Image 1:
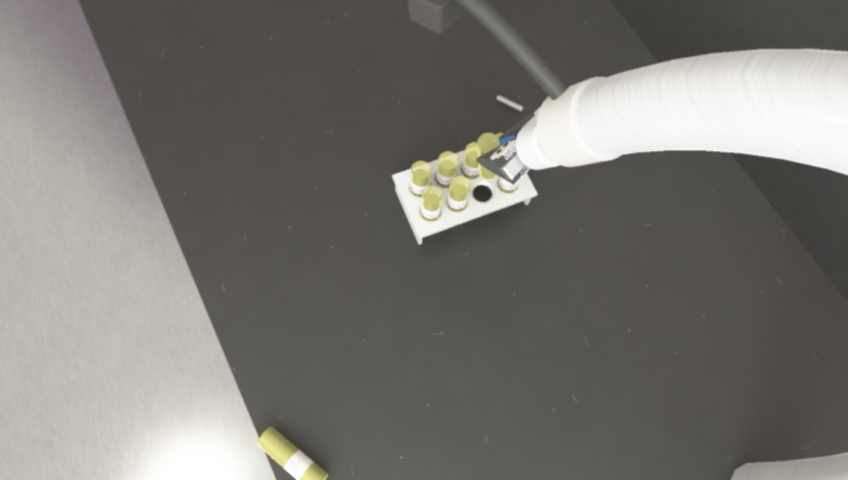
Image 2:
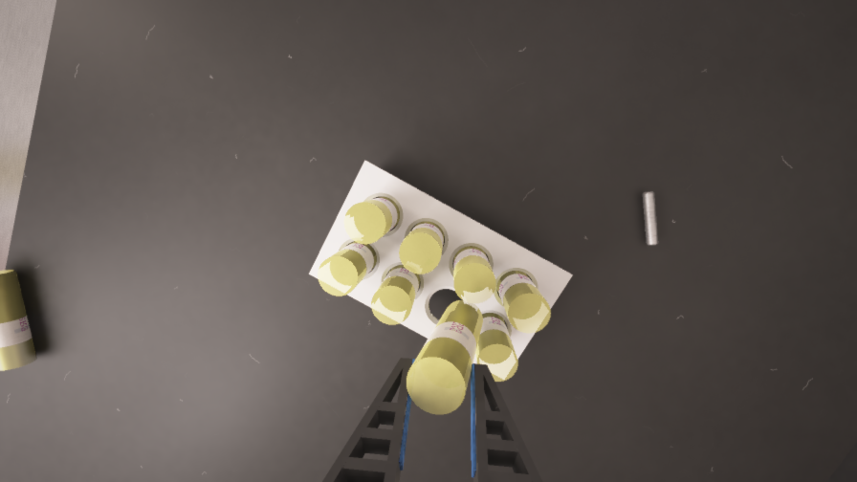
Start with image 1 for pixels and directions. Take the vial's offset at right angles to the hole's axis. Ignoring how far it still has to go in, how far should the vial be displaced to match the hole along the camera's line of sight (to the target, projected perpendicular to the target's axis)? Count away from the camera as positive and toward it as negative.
-10 mm
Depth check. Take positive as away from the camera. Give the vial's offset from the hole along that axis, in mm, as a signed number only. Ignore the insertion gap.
+10
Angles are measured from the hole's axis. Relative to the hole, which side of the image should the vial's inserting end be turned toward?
Left
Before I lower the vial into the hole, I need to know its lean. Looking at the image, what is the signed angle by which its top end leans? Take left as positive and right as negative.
6.4°
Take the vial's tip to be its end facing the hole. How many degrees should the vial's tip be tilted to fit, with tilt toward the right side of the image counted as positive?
-6.4°
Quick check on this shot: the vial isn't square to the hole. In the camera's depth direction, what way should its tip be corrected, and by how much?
Toward the camera, 7.4°
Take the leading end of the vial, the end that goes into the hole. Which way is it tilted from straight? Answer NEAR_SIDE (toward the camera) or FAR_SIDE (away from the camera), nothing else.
FAR_SIDE
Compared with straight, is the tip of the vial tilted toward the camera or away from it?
The tip is tilted 7.4° away from the camera.
